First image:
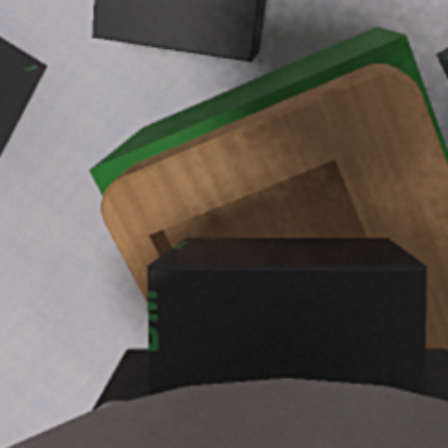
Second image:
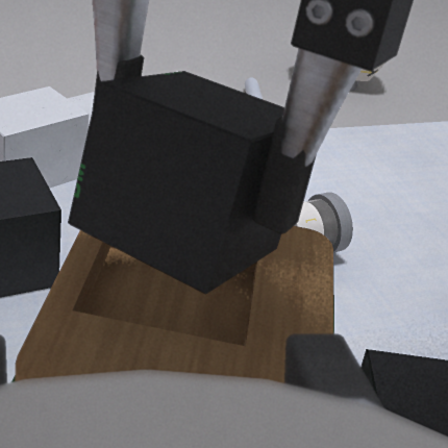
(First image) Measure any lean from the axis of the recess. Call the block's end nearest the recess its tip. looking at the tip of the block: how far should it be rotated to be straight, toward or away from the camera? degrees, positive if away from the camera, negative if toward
-14°

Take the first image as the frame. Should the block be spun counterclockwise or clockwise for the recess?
Counterclockwise

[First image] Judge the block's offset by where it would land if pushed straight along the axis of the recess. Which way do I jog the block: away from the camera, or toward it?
toward

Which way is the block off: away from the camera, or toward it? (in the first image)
away

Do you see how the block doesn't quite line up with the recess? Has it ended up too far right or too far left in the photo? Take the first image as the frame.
It's ended up too far right.
